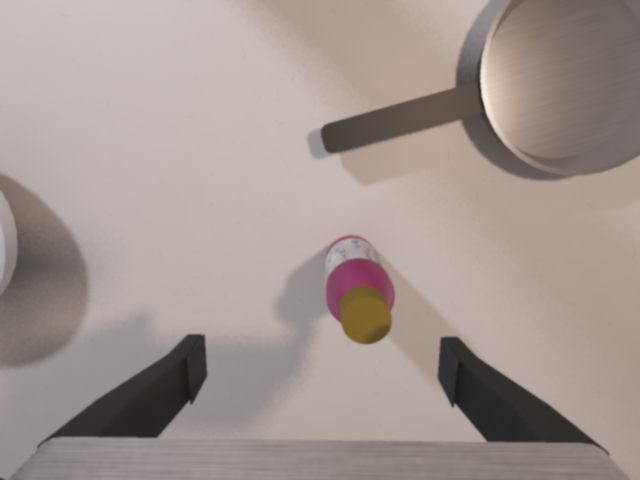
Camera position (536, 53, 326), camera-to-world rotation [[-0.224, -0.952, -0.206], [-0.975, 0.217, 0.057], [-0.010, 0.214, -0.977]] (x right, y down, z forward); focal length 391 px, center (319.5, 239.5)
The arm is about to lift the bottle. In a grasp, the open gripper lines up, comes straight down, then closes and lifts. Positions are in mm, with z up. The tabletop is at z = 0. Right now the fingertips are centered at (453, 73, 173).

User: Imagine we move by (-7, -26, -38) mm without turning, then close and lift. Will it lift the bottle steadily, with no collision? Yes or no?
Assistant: No
